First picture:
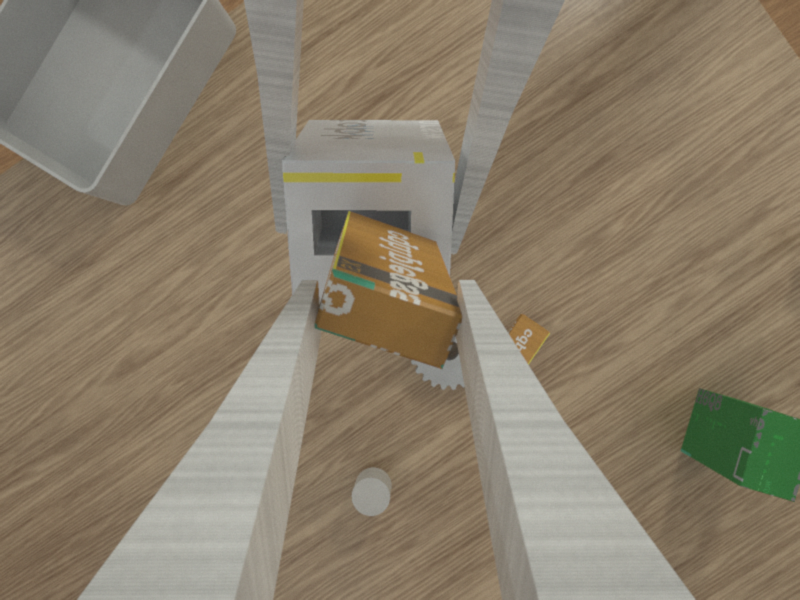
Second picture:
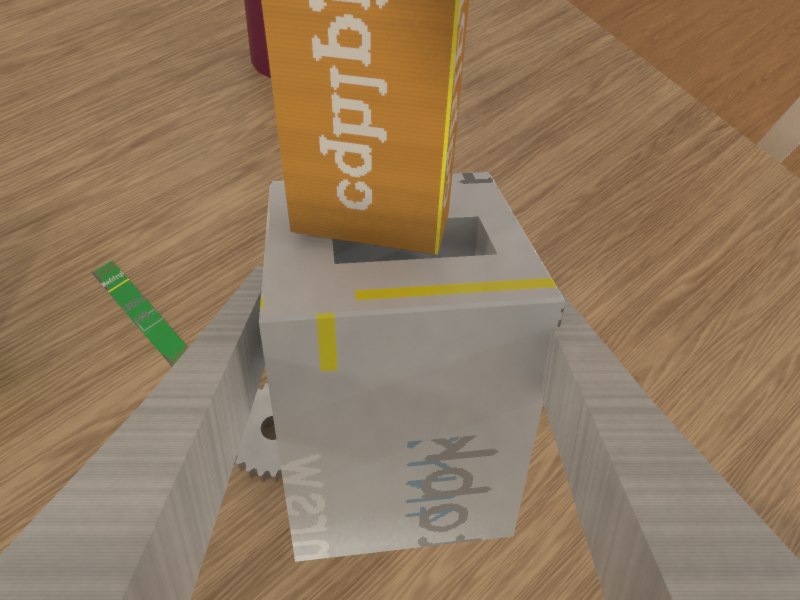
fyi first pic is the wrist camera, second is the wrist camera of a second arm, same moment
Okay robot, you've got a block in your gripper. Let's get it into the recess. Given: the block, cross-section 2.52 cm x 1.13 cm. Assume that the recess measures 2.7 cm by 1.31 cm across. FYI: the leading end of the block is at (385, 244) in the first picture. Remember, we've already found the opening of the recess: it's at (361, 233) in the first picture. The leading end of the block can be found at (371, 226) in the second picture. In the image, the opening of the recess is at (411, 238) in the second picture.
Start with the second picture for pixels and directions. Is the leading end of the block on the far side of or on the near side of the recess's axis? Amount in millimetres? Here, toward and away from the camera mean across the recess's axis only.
2 mm to the far side
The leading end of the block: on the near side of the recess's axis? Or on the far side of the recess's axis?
Far side
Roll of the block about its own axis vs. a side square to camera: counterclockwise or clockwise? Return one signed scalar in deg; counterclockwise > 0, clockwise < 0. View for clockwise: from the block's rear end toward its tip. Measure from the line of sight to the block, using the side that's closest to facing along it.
-14
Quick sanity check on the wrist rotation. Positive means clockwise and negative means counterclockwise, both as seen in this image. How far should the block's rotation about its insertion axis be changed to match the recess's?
-20°
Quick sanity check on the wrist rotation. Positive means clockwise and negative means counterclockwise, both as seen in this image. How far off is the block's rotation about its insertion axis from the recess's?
20°
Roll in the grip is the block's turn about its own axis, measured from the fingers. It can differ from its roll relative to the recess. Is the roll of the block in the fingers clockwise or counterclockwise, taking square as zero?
Clockwise
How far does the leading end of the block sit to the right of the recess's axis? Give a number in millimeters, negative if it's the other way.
-7
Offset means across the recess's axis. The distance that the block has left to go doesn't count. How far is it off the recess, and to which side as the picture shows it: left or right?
7 mm to the left
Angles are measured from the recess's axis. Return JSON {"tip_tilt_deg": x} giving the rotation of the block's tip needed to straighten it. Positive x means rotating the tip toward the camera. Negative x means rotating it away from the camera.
{"tip_tilt_deg": 8}
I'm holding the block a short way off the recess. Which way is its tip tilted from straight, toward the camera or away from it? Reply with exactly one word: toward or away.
away
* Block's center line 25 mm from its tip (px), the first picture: (386, 269)
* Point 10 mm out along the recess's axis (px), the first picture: (360, 246)
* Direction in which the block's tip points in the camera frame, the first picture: [-0.03, -0.32, 0.95]
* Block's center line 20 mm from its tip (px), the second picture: (370, 119)
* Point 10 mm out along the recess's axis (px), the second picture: (413, 185)
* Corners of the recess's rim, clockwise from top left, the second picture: (330, 224), (478, 216), (497, 254), (334, 264)
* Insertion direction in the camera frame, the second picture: [-0.02, 0.80, 0.59]
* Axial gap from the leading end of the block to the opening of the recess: 1 mm
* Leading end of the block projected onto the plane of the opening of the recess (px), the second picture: (371, 232)
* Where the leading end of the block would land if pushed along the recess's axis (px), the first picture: (385, 243)
